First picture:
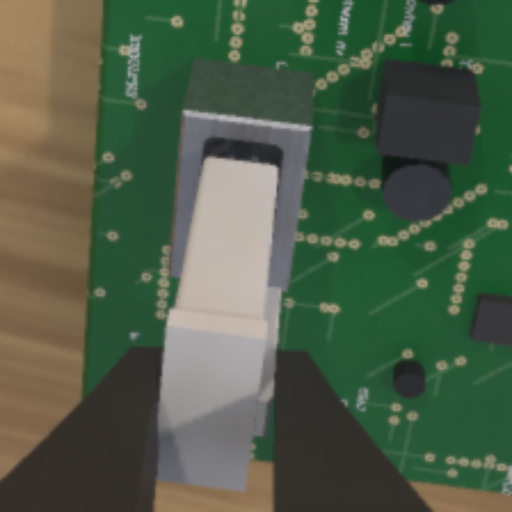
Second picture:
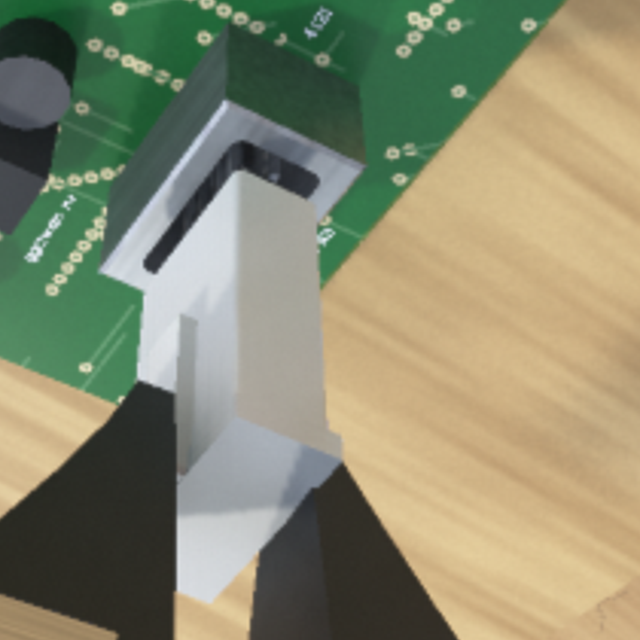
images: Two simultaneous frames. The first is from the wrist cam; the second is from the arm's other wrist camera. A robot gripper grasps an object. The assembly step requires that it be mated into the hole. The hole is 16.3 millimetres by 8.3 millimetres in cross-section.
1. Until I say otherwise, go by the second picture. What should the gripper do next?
It's lined up and straight, so push it straight in.
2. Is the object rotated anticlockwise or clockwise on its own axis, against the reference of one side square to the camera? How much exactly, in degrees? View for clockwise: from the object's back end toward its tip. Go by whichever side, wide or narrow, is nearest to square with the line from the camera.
clockwise, 29°
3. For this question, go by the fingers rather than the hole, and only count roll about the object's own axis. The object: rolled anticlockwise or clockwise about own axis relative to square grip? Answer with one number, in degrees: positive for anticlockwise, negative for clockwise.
-5
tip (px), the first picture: (234, 222)
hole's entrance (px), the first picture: (236, 206)
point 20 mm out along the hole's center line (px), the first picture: (217, 341)
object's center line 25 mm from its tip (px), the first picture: (207, 408)
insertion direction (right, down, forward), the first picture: [0.07, -0.42, 0.91]
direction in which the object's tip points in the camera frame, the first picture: [0.07, -0.42, 0.90]
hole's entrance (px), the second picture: (229, 223)
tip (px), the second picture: (228, 248)
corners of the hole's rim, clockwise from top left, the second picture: (236, 136), (325, 178), (222, 304), (137, 267)
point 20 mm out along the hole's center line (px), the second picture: (224, 416)
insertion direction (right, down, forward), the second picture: [-0.01, -0.52, 0.86]
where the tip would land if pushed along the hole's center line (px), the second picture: (229, 224)
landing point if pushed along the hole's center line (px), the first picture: (236, 206)
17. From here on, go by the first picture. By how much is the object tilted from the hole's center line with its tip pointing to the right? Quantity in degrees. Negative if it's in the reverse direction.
0
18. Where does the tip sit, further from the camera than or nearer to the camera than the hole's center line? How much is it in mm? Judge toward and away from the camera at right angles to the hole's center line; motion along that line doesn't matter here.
0 mm
